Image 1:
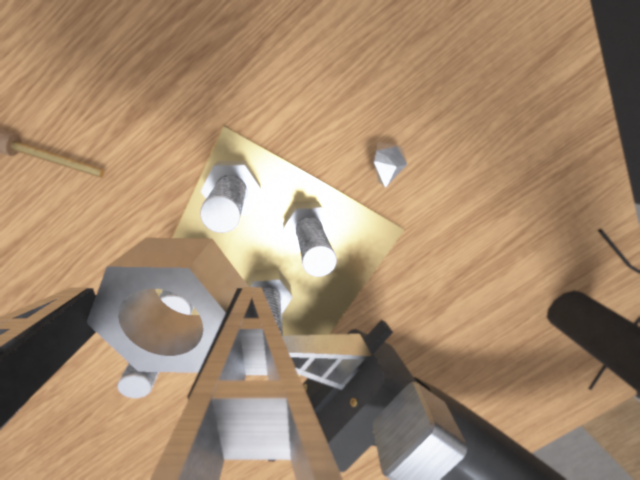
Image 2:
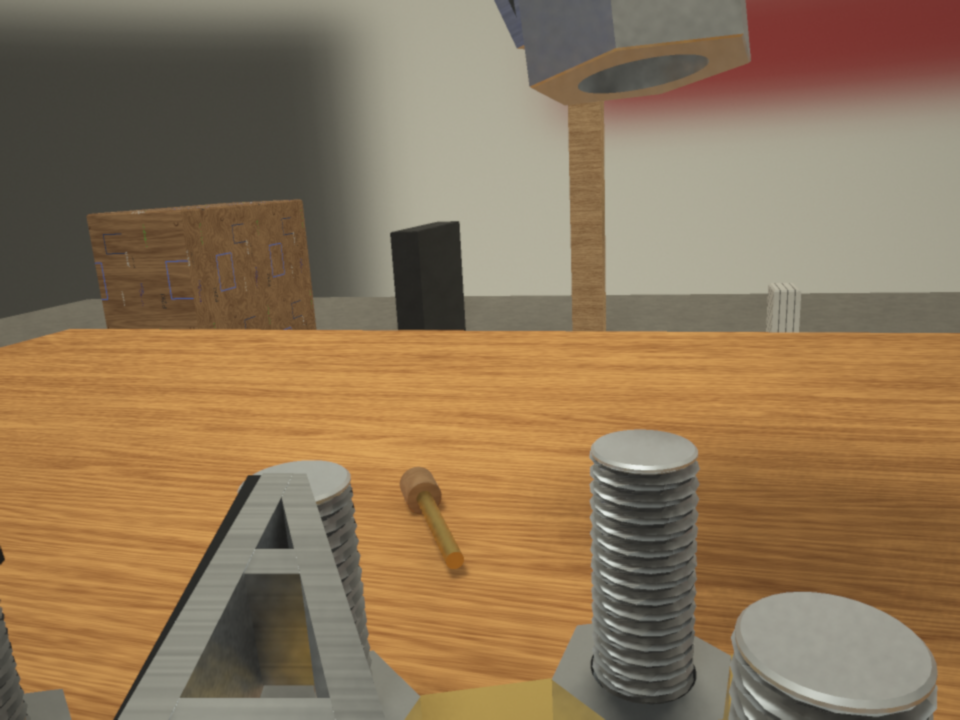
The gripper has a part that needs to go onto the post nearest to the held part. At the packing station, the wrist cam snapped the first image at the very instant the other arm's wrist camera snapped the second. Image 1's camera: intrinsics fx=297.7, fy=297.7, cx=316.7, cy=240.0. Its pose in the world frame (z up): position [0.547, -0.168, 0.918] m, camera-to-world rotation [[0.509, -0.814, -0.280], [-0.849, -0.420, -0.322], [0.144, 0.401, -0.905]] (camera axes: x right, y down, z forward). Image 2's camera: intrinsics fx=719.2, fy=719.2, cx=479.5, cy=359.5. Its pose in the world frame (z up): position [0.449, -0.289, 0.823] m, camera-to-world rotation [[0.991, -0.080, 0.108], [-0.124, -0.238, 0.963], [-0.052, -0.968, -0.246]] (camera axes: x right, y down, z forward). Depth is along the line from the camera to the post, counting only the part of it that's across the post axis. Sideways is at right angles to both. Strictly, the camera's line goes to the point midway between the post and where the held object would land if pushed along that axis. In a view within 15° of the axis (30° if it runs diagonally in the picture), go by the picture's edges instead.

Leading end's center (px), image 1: (188, 286)
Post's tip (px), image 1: (220, 215)
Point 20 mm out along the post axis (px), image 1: (213, 230)
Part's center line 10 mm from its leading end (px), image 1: (173, 307)
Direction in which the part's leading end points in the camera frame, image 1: [0.01, -0.40, 0.92]
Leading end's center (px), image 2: (642, 75)
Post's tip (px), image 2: (643, 446)
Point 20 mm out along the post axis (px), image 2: (644, 340)
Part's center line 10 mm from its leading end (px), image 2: (635, 10)
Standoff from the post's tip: 63.9 mm
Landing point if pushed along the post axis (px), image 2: (640, 447)
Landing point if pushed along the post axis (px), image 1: (220, 216)
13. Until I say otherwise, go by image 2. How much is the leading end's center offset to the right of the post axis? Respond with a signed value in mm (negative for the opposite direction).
-0.5
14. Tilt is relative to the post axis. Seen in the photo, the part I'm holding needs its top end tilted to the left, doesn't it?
No
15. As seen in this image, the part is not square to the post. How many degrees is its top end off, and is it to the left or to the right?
6 degrees, to the left
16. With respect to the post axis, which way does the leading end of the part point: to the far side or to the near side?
Near side
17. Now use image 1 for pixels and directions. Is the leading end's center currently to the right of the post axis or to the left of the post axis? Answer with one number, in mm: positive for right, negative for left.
0.4
